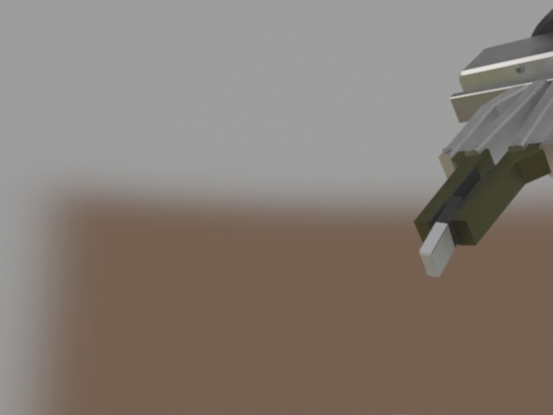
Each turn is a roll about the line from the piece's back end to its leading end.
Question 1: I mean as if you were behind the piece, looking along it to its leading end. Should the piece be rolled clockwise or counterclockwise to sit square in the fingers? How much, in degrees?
clockwise, 13.2 deg

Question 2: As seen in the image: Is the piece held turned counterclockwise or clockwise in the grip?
clockwise

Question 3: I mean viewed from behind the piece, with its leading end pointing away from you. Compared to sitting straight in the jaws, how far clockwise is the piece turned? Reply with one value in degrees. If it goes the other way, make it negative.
-13.2
